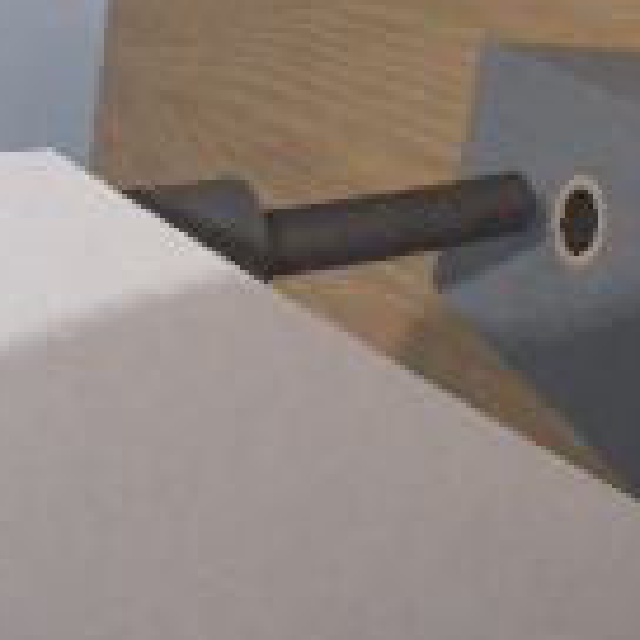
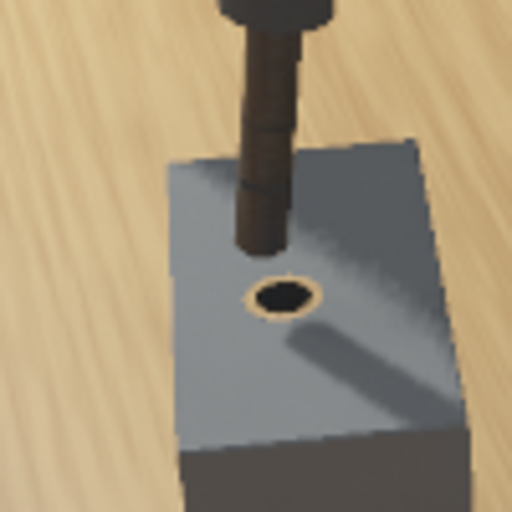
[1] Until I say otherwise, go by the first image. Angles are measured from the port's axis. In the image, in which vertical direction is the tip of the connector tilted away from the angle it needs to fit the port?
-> Up
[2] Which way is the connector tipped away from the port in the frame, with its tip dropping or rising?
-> rising
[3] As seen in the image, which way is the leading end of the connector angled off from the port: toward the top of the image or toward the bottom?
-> top
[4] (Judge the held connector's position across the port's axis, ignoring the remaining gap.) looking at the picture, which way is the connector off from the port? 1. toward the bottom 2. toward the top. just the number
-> 2
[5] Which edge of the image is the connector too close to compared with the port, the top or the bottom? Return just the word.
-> top
